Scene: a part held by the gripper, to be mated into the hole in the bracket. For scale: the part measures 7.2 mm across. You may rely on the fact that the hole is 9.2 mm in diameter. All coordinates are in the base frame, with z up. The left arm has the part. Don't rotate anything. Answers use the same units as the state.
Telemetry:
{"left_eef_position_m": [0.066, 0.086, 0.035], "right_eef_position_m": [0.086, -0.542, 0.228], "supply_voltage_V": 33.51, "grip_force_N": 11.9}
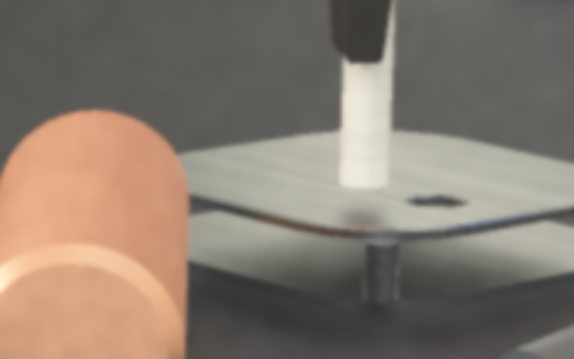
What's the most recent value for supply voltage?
33.51 V

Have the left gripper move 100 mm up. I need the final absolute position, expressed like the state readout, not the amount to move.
[0.066, 0.086, 0.135]
